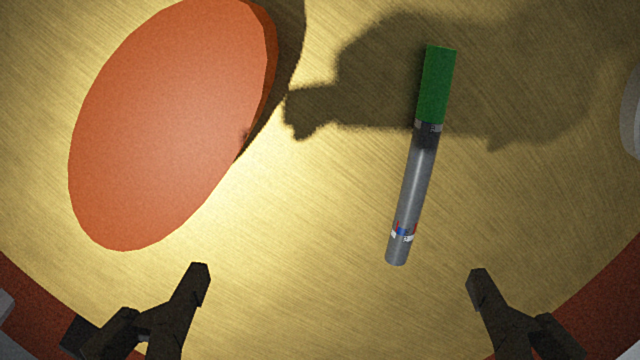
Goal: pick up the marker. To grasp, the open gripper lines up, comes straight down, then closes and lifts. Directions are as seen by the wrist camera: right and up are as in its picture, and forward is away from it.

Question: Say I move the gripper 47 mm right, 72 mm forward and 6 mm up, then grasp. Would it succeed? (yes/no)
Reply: no

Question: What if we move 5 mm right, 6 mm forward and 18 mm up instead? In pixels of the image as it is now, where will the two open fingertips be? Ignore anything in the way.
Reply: [222, 226] and [474, 232]

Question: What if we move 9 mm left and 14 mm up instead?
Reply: [186, 235] and [449, 245]
